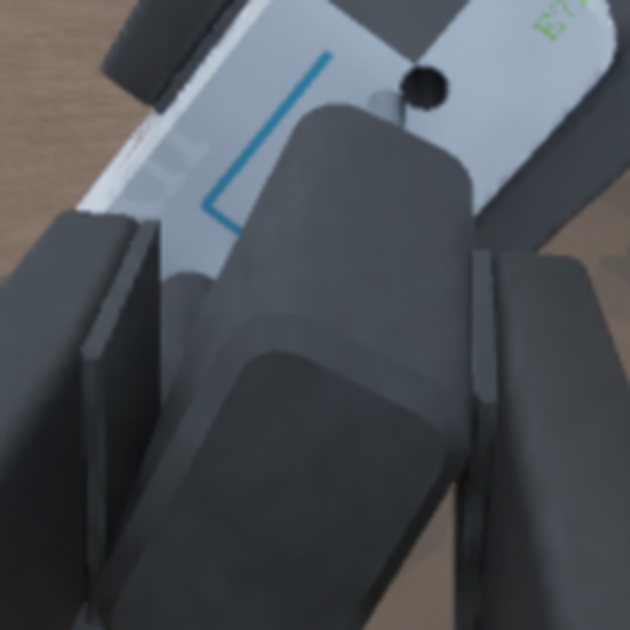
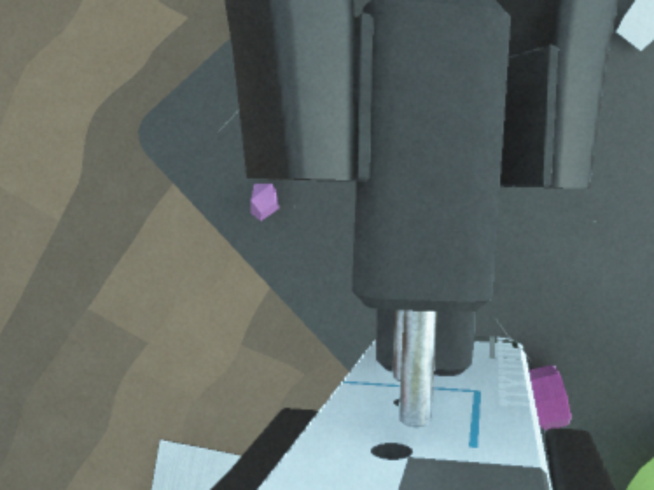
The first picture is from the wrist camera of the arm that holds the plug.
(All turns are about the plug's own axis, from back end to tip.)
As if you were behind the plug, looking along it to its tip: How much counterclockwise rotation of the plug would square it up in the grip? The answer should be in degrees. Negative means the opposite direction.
23
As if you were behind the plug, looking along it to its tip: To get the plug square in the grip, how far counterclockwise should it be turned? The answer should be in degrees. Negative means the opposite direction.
23
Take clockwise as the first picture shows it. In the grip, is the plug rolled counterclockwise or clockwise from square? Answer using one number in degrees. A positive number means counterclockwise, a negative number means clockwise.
-23
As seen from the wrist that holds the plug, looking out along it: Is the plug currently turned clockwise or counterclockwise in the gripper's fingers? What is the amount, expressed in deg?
Clockwise, 23 degrees
